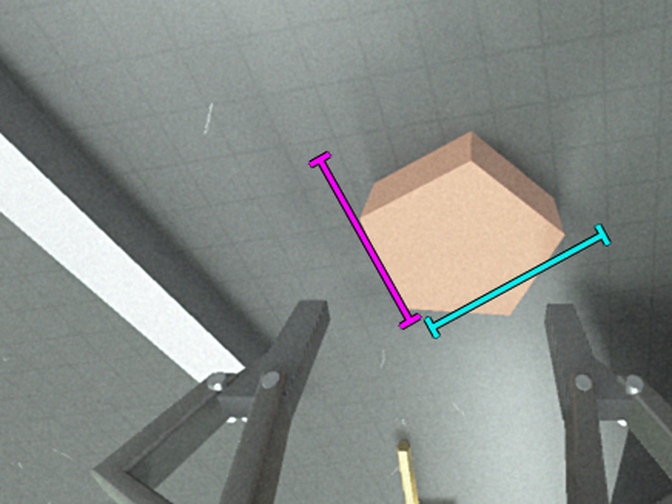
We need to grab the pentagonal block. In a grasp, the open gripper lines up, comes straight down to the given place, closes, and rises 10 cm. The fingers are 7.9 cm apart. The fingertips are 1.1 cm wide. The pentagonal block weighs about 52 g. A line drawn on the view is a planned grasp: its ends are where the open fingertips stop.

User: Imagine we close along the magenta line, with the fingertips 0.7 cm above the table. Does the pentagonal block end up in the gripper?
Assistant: No.
